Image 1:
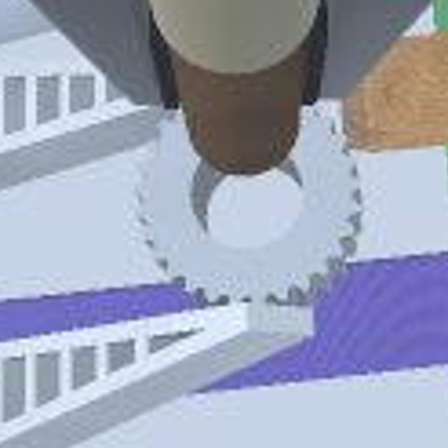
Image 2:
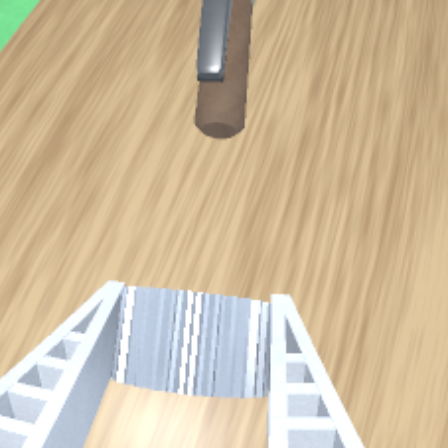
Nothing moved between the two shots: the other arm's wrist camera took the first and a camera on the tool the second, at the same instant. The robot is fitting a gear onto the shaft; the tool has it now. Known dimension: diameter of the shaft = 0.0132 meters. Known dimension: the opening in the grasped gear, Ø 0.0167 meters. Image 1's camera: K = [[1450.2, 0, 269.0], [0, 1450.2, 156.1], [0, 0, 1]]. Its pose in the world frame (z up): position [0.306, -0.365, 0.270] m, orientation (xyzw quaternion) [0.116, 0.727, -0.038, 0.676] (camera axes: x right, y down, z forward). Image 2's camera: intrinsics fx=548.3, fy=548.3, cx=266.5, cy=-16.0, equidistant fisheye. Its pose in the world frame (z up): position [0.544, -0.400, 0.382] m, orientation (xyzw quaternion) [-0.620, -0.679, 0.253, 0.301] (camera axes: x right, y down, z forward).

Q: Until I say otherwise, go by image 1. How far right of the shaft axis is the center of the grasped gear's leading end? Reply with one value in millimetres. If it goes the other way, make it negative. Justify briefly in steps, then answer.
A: Leading end at x=246, y=192, shaft at x=243, y=125
Gap along the axis ≈ 44.2 mm
Pushed straight on, it lands at x=240, y=113
Its miss has a component of 2.8 px left
Scale that way ≈ 8.52 px/mm
Offset = 2.8 / 8.52 = 0.3 mm
So: -0.3
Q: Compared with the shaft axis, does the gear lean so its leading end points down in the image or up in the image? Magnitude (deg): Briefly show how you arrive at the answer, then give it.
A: Leading end at x=246, y=192
20 mm back along its center line: x=257, y=215
If it were straight, that would be at x=248, y=218
The difference has a component of 3.2 px up in the image
At about 6.11 px/mm, that's 3.2 / 6.11 = 0.5 mm
Its back end leans asin(0.5 / 20) = 1° that way, so its leading end points down in the image
So: 1° down
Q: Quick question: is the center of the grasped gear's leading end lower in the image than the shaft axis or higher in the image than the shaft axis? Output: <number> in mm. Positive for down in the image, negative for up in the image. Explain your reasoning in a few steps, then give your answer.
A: Leading end at x=246, y=192, shaft at x=243, y=125
Gap along the axis ≈ 44.2 mm
Pushed straight on, it lands at x=240, y=113
Its miss has a component of 11.9 px up in the image
Scale that way ≈ 8.23 px/mm
Offset = 11.9 / 8.23 = 1.4 mm
So: -1.4
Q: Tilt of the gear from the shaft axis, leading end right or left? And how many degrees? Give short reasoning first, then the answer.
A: Leading end at x=246, y=192
20 mm back along its center line: x=257, y=215
If it were straight, that would be at x=248, y=218
The difference has a component of 9.1 px right
At about 6.23 px/mm, that's 9.1 / 6.23 = 1.5 mm
Its back end leans asin(1.5 / 20) = 4° that way, so its leading end points left
So: 4° left
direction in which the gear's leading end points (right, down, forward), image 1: [-0.07, -0.21, -0.98]
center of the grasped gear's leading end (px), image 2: x=197, y=299
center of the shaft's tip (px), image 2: x=218, y=131
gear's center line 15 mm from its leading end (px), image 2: x=191, y=362
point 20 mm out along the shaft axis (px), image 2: x=212, y=203
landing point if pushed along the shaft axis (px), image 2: x=213, y=130
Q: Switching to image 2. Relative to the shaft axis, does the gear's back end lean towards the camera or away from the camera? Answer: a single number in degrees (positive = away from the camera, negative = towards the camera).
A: +4
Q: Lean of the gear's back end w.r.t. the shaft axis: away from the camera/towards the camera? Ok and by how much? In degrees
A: 4° away
